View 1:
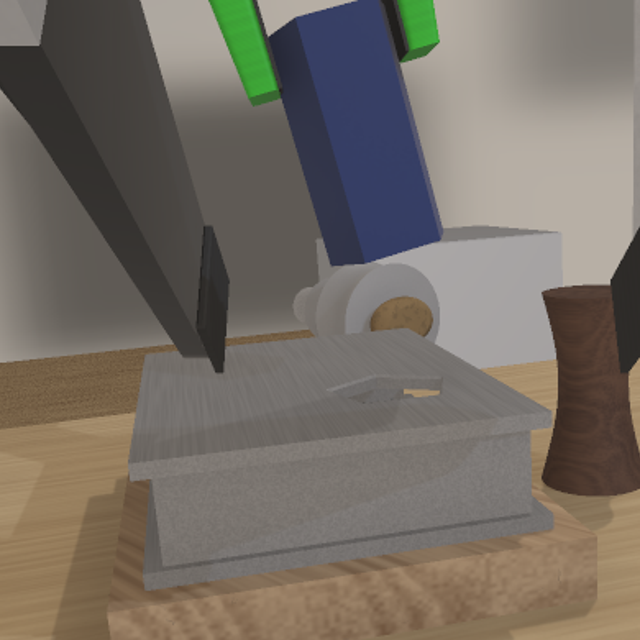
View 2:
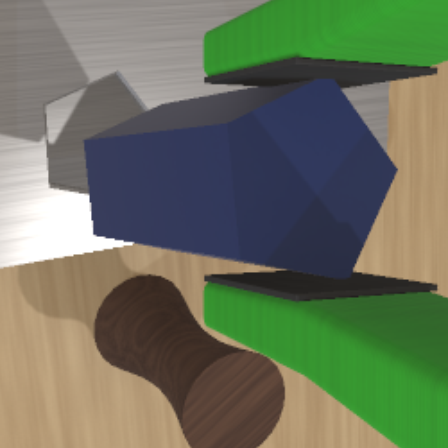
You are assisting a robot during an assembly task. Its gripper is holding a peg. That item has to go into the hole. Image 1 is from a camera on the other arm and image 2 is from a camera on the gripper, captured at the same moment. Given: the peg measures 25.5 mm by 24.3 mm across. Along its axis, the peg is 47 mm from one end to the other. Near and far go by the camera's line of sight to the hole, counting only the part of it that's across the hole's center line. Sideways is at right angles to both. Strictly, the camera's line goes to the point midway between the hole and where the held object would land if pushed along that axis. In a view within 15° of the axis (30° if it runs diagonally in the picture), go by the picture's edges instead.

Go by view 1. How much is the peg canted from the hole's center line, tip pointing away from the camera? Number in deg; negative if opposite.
1
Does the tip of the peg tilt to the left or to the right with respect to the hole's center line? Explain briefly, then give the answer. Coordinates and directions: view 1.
Tip at (391, 249)
30 mm back along its center line: (351, 104)
If it were straight, that would be at (383, 98)
The difference has a component of 31.7 px to the left
At about 4.99 px/mm, that's 31.7 / 4.99 = 6.4 mm
Its back end leans asin(6.4 / 30) = 12° that way, so its tip points to the right
Final answer: right
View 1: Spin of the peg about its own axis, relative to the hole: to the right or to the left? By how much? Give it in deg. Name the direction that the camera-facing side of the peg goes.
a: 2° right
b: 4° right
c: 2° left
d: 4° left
c
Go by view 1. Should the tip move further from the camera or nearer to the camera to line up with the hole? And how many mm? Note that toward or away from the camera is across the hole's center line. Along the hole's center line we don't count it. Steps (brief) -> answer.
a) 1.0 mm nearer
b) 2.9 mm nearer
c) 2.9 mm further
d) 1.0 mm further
View 1: tip at (391, 249), hole at (389, 387)
View 2: tip at (148, 180), hole at (101, 139)
Let g be the gap along the axis, d the offset away from view 1's camera, and s the offset to the right in view 1
s ≈ 2.2 mm
In view 1 it looks 28.6 mm out along the axis: 0.97 g + 0.23 d = 28.6
In view 2 it looks 10.1 mm out along the axis: 0.4 g + 0.88 d + 0.27 s = 10.1
Solving: g = 30.2 mm, d = -2.9 mm
Final answer: c
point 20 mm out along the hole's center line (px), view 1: (384, 296)
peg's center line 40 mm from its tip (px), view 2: (280, 181)
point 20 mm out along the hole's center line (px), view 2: (141, 158)
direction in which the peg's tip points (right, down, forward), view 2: [-0.43, 0.00, 0.90]
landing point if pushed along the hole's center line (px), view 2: (86, 148)
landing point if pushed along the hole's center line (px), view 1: (399, 389)
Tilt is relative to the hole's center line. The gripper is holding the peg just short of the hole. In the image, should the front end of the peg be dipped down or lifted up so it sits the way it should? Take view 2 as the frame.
up
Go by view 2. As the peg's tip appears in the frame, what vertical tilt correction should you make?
Tip tilted up
